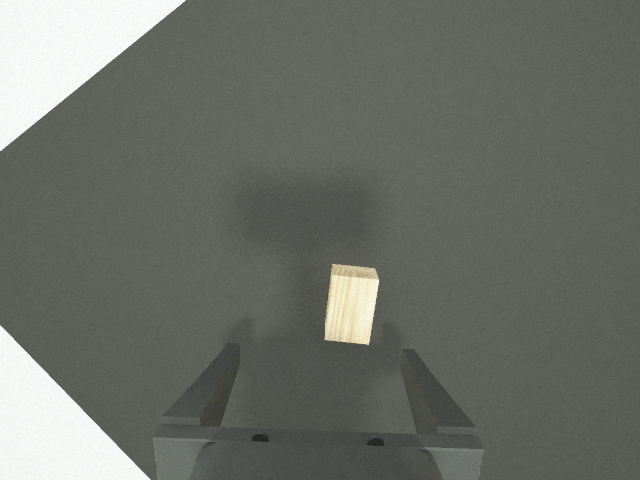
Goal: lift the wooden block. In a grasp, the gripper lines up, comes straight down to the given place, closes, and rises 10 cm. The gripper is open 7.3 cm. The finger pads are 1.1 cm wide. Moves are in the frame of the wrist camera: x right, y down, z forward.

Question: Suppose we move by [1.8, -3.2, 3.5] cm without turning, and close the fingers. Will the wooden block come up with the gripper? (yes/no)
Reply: yes

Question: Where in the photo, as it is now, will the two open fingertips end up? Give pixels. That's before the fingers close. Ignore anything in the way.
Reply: [285, 275] and [420, 279]

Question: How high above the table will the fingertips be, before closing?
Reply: 1.1 cm
